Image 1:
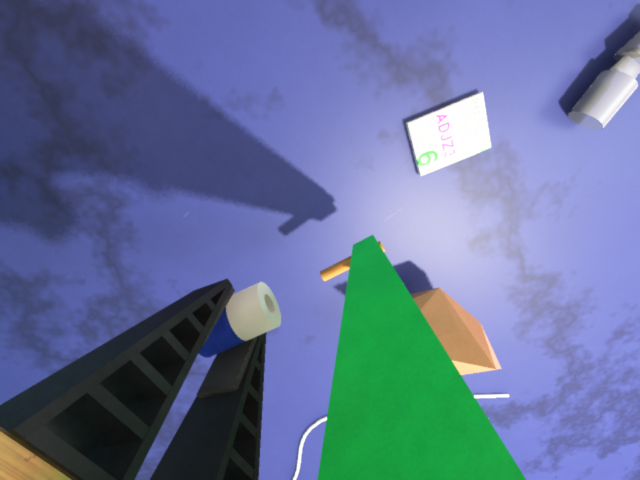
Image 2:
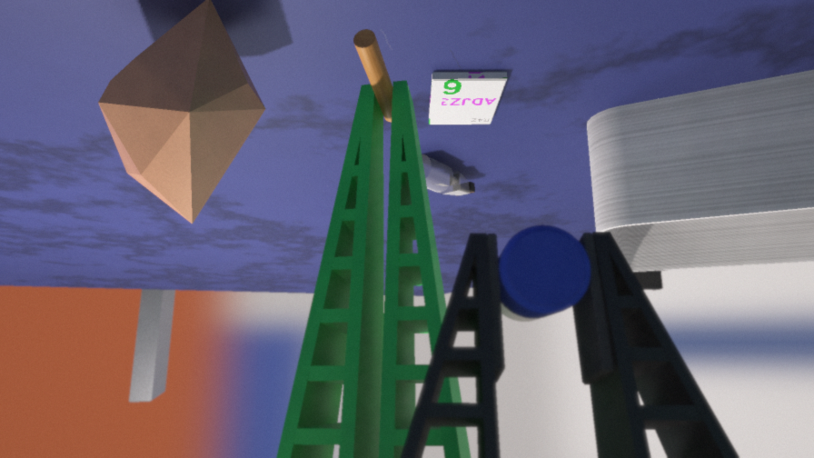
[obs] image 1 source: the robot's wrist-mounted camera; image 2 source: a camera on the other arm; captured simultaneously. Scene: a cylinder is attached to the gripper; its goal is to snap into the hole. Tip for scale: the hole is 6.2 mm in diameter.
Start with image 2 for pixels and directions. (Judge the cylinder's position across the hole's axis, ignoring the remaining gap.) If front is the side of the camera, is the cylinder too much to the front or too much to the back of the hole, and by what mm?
Too much to the back, 65 mm.

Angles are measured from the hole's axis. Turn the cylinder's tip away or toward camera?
toward

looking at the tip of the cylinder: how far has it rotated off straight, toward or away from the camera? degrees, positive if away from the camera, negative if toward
+5.6°

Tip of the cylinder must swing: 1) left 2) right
2

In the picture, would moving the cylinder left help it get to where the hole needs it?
No

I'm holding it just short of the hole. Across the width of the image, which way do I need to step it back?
To the right.

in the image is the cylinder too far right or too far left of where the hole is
too far left
